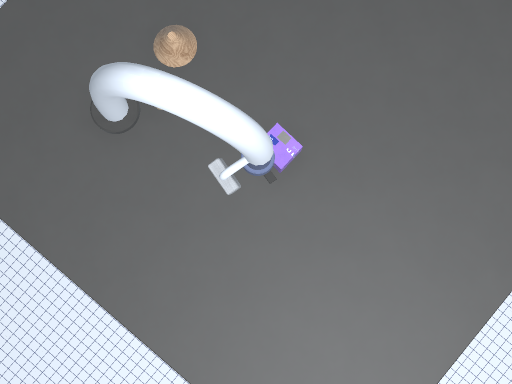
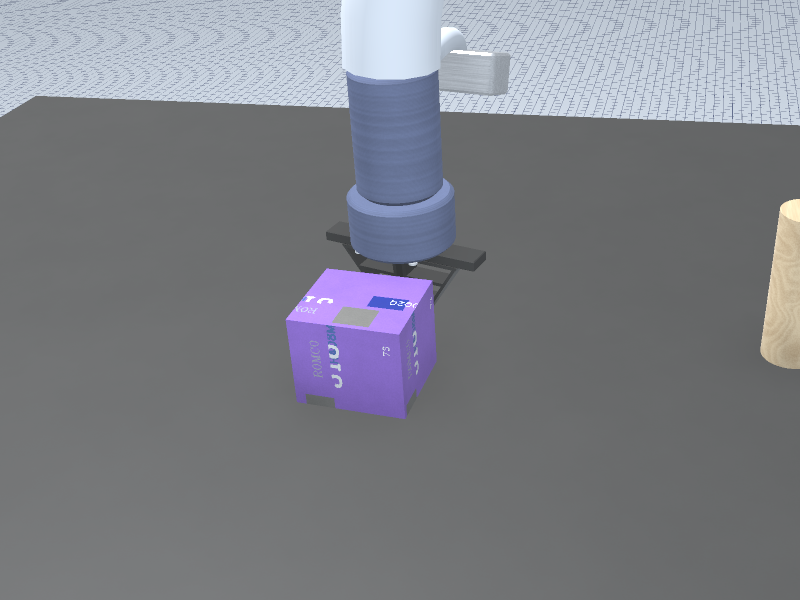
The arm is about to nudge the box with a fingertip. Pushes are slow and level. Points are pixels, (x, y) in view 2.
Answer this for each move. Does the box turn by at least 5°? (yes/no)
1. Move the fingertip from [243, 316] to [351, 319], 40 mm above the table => no
